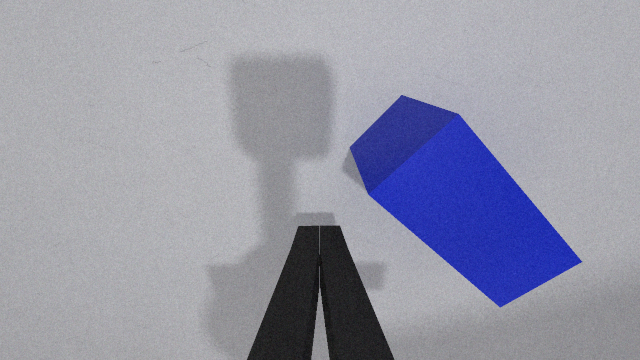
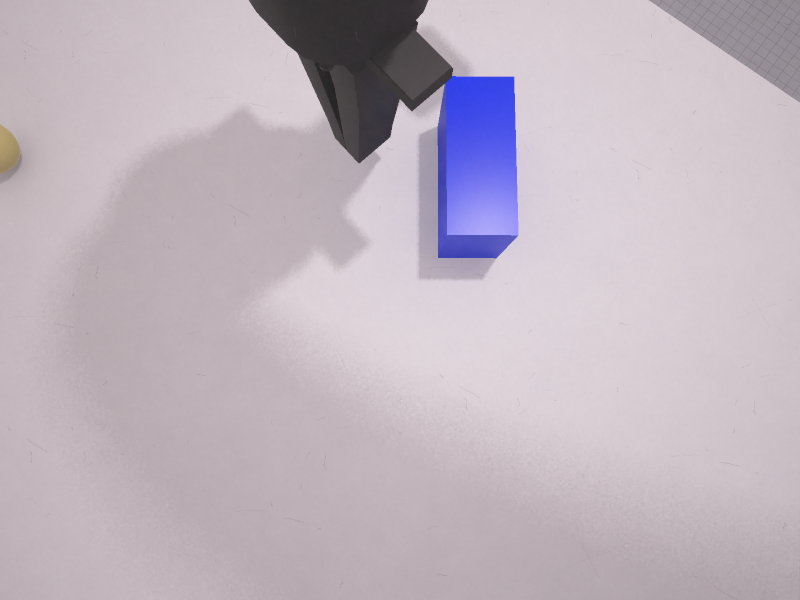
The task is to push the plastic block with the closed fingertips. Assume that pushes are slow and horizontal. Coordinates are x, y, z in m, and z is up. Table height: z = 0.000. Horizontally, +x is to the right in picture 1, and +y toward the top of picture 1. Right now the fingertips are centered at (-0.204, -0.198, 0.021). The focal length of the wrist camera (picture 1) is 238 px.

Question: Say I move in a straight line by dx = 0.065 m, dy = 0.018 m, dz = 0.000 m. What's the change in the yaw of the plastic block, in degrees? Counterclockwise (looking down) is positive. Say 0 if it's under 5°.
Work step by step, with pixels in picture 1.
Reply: The push goes from (319, 244) to (458, 214).
In picture 1, it goes mostly right.
The center of mass is at (448, 196). Projected to the push's height, it's at (444, 192).
The push's line passes below the center of mass.
Pushing right, below the center of mass, turns it counterclockwise.
Answer: 35

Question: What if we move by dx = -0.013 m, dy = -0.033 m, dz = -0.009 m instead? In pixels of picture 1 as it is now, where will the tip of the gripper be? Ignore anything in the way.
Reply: (296, 279)

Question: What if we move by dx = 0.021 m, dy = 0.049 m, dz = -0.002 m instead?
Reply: (369, 150)

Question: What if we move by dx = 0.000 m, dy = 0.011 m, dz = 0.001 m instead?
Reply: (319, 227)
